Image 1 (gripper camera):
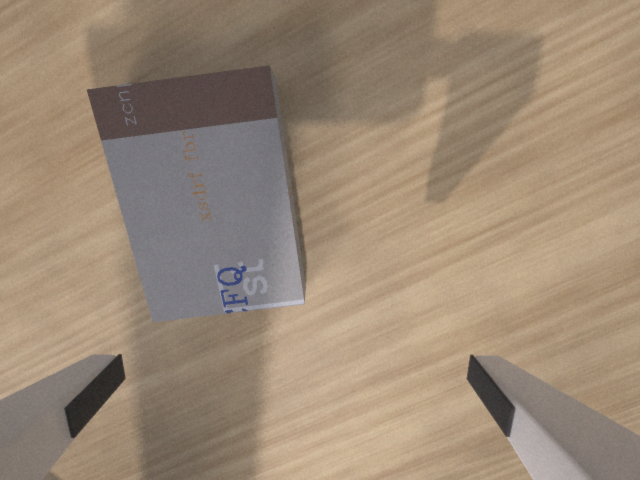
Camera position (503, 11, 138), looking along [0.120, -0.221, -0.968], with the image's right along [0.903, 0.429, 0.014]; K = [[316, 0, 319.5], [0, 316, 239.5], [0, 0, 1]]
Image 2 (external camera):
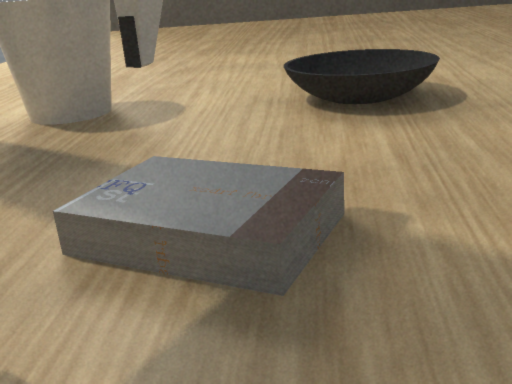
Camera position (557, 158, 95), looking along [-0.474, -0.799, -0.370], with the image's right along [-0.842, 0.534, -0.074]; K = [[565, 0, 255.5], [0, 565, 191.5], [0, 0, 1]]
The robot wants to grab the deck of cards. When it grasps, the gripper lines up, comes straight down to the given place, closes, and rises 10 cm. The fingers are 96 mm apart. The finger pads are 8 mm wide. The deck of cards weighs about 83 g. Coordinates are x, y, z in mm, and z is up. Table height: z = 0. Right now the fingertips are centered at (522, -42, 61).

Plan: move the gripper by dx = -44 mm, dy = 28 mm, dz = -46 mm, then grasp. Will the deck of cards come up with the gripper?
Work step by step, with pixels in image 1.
Open fingertips: (103, 190) and (354, 192)
Their height above the table: 15 mm
Way in: clear.
The fingers overlap it by 3 mm from their tips.
Width at the pads: 64 mm
Once gripped, the pads press on it about 5° from head-on.
Weight: about 83 g
Center of mass: (212, 203), 6 mm horizontally from the middle of where it's gripped
The pads can hold that.
Answer: Yes
